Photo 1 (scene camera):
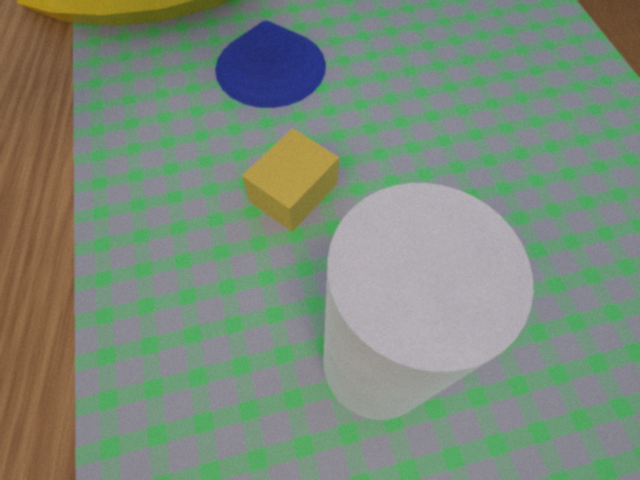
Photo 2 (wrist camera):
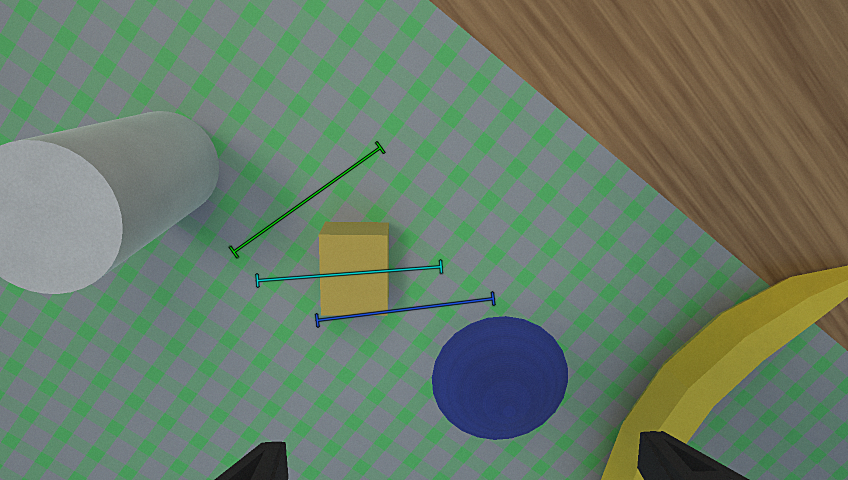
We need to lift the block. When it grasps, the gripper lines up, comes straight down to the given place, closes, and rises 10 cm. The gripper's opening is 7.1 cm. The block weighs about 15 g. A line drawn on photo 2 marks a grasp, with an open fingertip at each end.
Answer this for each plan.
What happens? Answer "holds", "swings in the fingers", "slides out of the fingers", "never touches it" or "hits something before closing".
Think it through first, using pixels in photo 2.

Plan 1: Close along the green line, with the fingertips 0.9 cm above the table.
Open fingertips: (233, 252) and (380, 147)
Way in: clear.
Between the pads: nothing. They close 0.8 cm to the side of it.
Answer: never touches it
